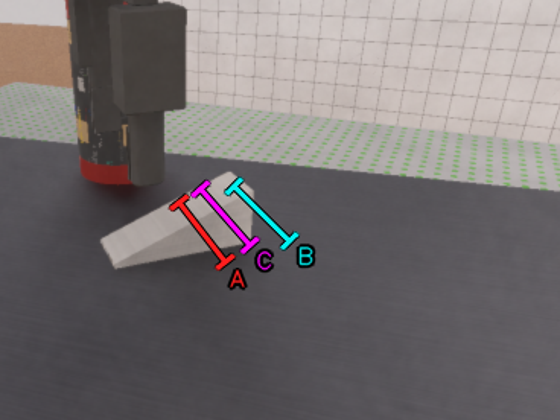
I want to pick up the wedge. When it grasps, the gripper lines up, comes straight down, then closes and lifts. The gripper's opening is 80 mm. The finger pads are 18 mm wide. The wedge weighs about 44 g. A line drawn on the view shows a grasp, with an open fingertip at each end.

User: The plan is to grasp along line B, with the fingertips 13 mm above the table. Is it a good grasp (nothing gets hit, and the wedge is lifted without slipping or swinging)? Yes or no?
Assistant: No
